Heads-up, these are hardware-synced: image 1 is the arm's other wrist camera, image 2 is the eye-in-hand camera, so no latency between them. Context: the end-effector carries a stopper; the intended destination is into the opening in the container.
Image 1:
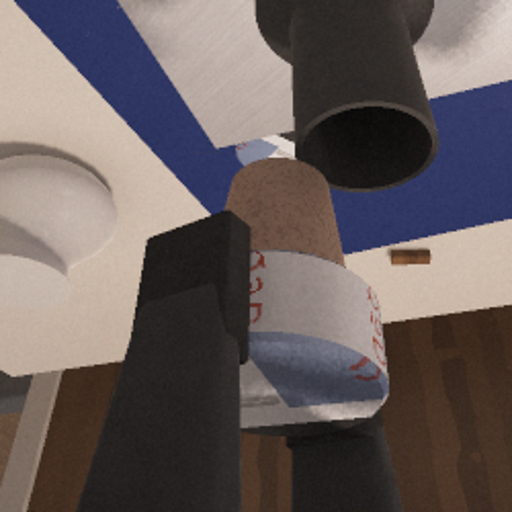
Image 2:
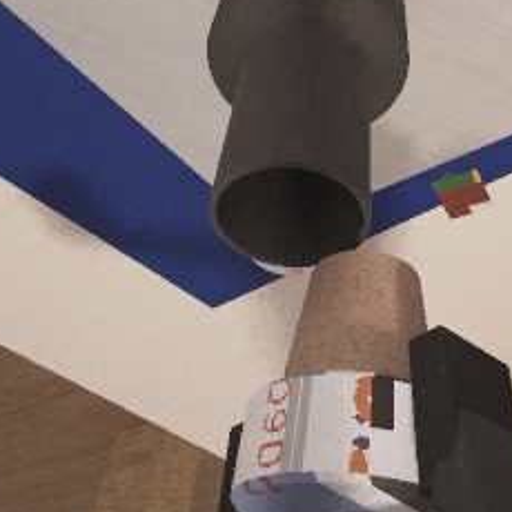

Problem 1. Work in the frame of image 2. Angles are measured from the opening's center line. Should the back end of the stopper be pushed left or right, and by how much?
Right, 3°
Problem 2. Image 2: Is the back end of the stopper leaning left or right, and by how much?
Left, 3°
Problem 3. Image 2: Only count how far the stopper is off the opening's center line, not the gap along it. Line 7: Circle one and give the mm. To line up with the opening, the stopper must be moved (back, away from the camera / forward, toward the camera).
Forward, toward the camera, 15.1 mm
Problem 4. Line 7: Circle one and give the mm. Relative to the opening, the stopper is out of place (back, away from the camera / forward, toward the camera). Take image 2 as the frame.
Back, away from the camera, 15.1 mm
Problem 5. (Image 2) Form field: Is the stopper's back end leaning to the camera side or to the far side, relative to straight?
The back end leans 3° to the far side.
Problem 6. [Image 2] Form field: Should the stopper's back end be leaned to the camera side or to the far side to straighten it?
The back end should be leaned 3° to the camera side.
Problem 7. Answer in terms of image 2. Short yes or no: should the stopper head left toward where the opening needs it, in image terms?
Yes
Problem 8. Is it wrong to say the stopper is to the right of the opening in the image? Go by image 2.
No
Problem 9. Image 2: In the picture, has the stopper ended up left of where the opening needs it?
No
